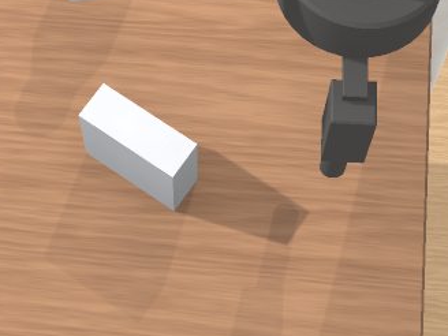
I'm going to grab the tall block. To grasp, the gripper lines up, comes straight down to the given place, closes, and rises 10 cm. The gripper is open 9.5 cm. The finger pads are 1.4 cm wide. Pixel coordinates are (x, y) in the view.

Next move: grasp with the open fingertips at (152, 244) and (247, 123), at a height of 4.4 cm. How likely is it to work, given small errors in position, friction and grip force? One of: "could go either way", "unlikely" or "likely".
unlikely
